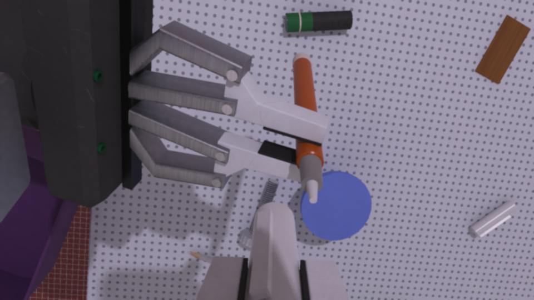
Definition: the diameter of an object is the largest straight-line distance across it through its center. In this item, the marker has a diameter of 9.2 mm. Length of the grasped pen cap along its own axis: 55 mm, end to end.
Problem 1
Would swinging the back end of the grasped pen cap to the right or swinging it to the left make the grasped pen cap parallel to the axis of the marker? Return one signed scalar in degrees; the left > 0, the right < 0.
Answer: 2
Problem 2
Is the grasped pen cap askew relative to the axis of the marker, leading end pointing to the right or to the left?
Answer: left
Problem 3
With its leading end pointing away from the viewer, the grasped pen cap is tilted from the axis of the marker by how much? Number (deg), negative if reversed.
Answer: 19
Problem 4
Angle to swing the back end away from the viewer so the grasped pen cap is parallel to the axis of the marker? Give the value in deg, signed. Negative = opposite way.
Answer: 19
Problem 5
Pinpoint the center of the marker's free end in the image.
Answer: (313, 200)
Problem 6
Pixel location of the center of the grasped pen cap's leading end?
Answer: (274, 220)
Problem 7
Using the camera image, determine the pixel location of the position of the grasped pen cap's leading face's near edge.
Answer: (273, 201)
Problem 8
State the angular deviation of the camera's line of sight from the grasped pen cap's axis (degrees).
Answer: 25 degrees
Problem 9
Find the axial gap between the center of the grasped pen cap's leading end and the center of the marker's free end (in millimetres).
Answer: 10.5 mm
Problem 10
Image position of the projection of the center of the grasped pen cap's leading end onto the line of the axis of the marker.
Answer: (314, 221)
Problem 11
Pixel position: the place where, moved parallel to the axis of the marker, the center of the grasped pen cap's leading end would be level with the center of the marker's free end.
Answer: (275, 199)
